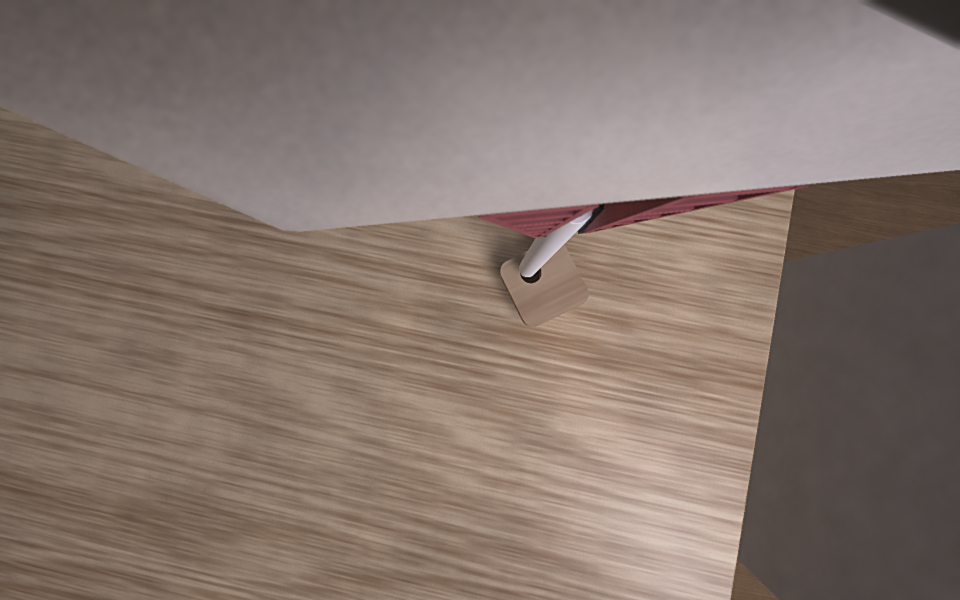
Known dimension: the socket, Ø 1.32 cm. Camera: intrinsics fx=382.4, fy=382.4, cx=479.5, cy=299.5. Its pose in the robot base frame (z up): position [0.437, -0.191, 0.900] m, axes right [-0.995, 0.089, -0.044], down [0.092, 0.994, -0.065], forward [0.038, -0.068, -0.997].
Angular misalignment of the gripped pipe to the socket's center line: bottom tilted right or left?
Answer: left
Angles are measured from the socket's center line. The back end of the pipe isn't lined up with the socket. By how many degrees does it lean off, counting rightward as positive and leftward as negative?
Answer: +2°
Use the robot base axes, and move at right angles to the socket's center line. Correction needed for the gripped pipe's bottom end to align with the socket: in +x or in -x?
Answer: -x
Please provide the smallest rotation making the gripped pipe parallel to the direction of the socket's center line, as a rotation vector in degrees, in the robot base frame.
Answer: [0, 2, 0]
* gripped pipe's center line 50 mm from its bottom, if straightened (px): [536, 253]
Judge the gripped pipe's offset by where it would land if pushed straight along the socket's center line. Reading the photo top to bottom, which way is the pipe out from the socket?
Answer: Toward the top
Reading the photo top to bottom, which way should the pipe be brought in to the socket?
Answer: Toward the bottom
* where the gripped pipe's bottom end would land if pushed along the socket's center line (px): [527, 269]
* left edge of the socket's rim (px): [520, 272]
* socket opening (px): [530, 272]
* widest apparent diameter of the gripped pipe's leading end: 17 px
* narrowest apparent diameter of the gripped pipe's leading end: 17 px
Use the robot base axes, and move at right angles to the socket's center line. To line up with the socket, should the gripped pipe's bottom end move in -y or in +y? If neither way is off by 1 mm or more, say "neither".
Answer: +y
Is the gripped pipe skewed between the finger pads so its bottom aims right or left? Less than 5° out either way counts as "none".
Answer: none
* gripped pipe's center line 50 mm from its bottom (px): [539, 252]
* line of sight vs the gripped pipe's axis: 11°
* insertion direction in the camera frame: [0.04, 0.06, 1.00]
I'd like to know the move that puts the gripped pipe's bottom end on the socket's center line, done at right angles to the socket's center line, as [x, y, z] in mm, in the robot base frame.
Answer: [-2.1, 2.1, 0.0]
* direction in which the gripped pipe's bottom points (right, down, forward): [0.01, 0.07, 1.00]
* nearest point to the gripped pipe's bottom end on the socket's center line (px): [531, 271]
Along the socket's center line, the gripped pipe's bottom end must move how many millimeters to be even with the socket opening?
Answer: Unclear from nearly end-on: roughly 0 to 21 mm. A side view would settle it.
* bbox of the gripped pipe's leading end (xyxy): [518, 260, 536, 277]
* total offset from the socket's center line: 3.0 mm
